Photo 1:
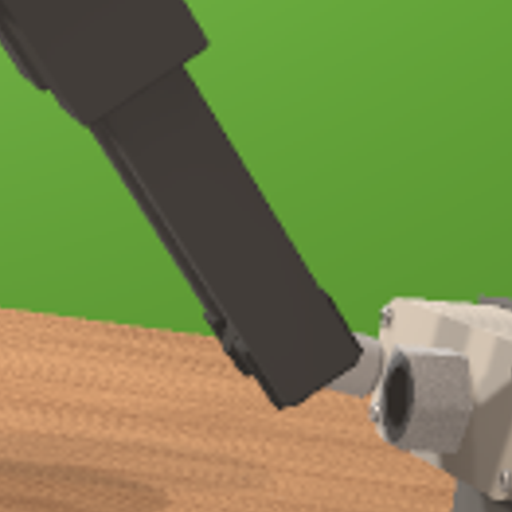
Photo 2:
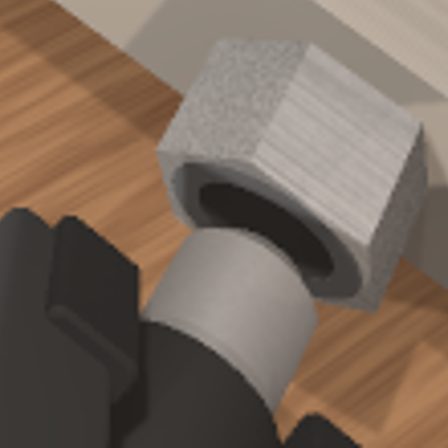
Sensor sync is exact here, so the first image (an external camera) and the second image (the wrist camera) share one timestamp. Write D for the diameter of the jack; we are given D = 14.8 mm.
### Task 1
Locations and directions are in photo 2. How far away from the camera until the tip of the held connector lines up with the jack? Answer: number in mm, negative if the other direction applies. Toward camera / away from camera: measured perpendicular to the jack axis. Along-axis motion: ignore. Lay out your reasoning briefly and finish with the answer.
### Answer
Photo 2: tip at (256, 269), jack at (264, 231)
Photo 1: tip at (377, 370), jack at (397, 397)
Let g be the gap along the axis, d the offset away from photo 2's camera, and s the offset to the right in photo 2
s ≈ 0.9 mm
In photo 2 it looks 3.2 mm out along the axis: 0.93 g + 0.36 d = 3.2
In photo 1 it looks -5.7 mm across the axis (down is positive): 1.0 d - 0.08 s = -5.7
Solving: g = 5.6 mm, d = -5.6 mm
So: 5.6
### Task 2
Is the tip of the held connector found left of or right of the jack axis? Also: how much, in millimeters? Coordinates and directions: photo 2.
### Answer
0.9 mm right
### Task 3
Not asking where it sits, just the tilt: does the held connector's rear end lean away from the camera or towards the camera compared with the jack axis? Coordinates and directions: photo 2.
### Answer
Towards
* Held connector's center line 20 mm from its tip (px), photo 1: (296, 347)
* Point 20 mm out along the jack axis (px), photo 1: (316, 391)
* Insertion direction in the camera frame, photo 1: [0.94, 0.03, 0.35]
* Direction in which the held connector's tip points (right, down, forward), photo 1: [0.92, 0.23, 0.32]
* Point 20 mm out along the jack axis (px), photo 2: (168, 427)
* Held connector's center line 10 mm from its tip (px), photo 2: (208, 358)
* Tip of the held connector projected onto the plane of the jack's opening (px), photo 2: (283, 215)
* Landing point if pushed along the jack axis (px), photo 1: (400, 372)
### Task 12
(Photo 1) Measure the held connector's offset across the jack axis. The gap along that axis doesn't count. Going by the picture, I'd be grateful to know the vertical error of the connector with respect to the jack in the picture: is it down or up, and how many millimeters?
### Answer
Up, 5.7 mm
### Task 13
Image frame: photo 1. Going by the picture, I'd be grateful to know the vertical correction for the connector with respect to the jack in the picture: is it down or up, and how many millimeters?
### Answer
Down, 5.7 mm
